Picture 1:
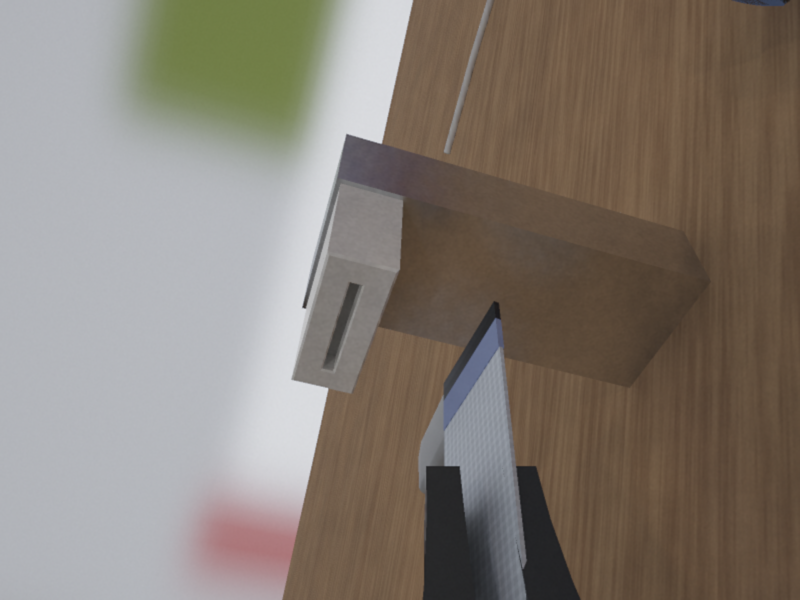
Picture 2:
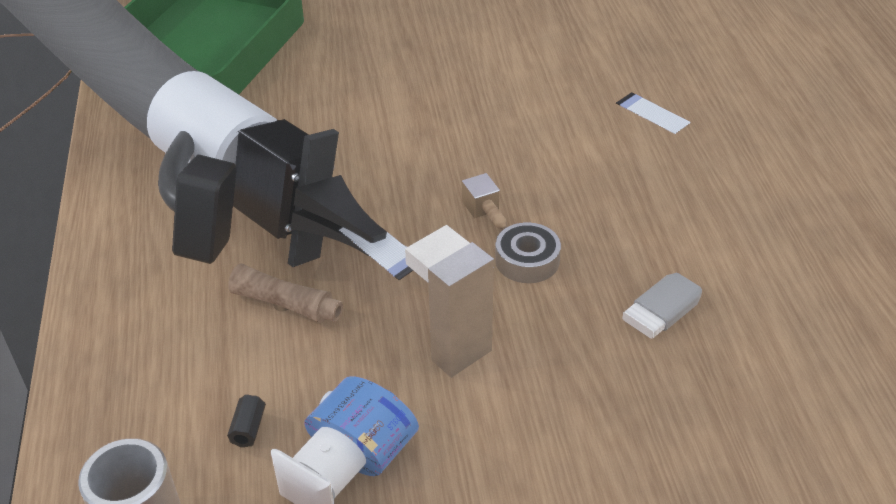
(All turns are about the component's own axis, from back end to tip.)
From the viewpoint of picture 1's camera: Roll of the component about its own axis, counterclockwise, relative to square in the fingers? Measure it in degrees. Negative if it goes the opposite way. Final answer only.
-21
